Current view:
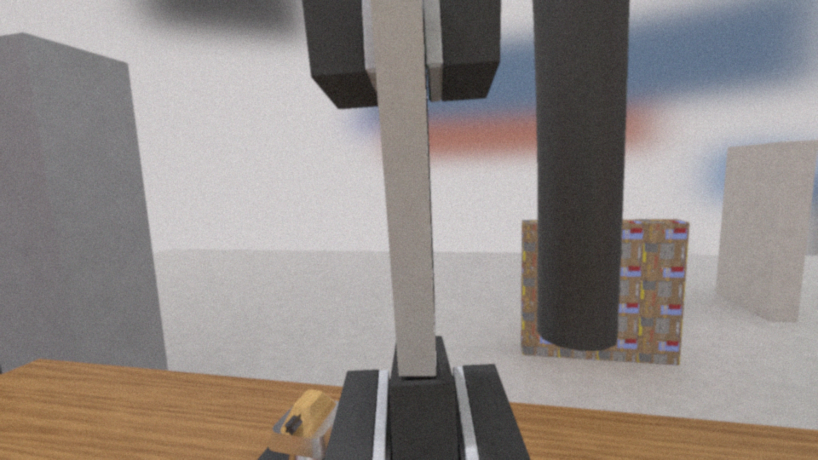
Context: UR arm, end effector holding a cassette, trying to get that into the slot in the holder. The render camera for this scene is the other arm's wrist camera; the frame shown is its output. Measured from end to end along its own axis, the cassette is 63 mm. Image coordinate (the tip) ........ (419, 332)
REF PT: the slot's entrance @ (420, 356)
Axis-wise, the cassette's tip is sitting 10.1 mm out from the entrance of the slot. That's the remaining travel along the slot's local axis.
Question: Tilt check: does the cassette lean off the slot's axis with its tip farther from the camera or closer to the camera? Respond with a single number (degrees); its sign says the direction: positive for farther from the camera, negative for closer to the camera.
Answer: +18
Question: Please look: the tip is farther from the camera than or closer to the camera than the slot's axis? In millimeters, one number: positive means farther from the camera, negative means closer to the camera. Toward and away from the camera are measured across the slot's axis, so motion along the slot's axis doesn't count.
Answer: -15
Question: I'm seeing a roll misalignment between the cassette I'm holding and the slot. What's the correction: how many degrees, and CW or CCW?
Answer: 4° CCW
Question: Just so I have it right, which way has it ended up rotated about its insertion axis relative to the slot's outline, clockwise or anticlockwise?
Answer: Clockwise
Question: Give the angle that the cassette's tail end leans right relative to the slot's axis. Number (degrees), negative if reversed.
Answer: 0
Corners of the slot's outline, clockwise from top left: (404, 339), (434, 338), (441, 379), (401, 381)
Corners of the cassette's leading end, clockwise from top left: (410, 300), (432, 299), (433, 376), (402, 376)
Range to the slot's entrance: 10.1 cm
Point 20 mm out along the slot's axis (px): (416, 275)
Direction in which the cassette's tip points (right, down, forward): [0.05, 0.95, 0.32]
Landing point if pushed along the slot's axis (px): (422, 380)
